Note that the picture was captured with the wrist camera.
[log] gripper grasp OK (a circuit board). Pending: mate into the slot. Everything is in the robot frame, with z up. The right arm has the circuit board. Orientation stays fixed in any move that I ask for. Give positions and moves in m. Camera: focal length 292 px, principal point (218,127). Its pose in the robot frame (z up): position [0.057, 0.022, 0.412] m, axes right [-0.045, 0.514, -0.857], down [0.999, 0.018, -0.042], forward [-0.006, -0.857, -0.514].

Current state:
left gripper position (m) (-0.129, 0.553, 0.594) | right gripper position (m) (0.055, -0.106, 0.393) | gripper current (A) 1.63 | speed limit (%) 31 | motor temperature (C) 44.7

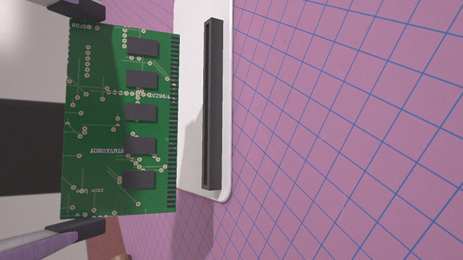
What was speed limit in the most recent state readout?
31%

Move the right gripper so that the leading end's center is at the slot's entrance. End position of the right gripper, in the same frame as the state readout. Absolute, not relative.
(0.045, -0.113, 0.375)

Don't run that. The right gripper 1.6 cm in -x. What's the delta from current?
(-0.016, 0.000, 0.000)
